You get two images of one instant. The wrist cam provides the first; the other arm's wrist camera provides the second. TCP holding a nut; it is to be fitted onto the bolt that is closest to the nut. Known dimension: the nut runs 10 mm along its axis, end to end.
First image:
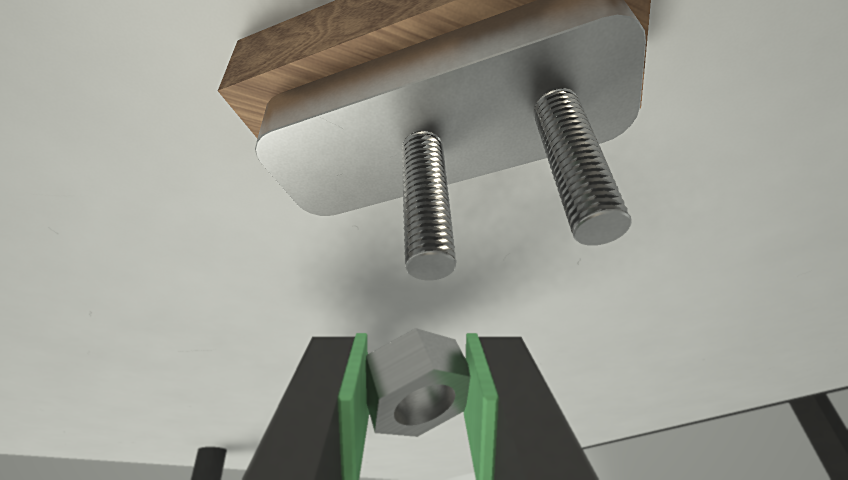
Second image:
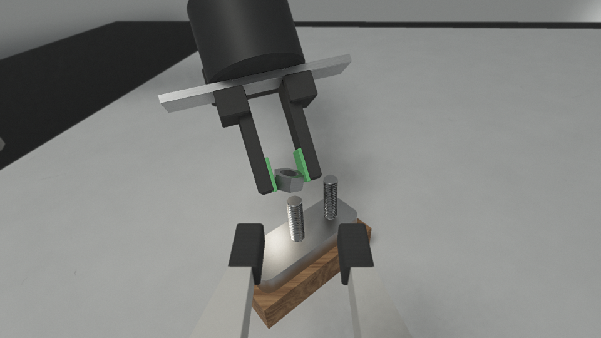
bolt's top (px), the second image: [294, 200]
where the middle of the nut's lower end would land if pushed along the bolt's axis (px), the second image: [289, 207]
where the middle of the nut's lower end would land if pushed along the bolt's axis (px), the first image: [406, 281]
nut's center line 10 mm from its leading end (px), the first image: [424, 404]
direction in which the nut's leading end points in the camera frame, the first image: [-0.32, -0.58, 0.75]
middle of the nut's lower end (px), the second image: [287, 186]
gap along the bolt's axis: 20 mm
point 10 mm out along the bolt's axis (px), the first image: [433, 307]
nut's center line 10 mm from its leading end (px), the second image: [289, 173]
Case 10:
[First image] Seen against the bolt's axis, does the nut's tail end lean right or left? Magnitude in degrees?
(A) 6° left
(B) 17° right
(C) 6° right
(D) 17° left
B
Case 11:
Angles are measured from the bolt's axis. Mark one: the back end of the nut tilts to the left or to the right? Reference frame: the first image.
right
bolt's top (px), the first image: [430, 268]
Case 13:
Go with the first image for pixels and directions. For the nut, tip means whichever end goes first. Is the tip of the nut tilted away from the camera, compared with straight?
Yes
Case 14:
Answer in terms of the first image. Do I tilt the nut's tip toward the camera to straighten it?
Yes.
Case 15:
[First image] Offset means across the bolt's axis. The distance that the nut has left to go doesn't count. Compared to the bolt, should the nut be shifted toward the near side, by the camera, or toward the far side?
Toward the near side, 5 mm.
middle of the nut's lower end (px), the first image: [408, 363]
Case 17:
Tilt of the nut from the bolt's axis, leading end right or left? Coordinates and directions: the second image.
left
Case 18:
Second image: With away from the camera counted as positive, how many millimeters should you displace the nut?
7 mm
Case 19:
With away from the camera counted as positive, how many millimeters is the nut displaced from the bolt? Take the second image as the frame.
-7 mm
